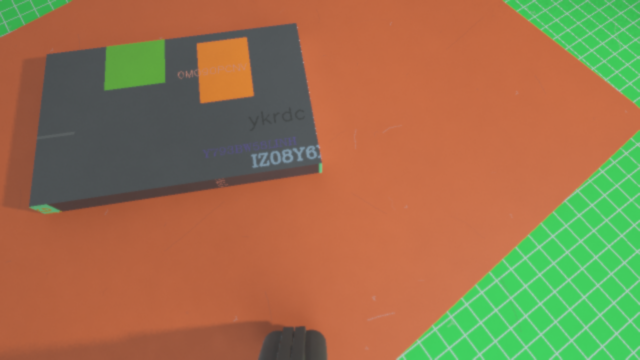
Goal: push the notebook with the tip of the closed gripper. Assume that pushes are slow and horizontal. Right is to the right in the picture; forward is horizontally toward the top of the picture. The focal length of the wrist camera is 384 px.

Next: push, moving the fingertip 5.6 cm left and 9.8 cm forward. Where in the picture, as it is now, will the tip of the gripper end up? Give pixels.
(192, 138)

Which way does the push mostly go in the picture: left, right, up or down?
up

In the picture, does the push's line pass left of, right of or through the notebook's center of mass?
Through it

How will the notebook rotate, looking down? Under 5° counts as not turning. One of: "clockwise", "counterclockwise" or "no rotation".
no rotation
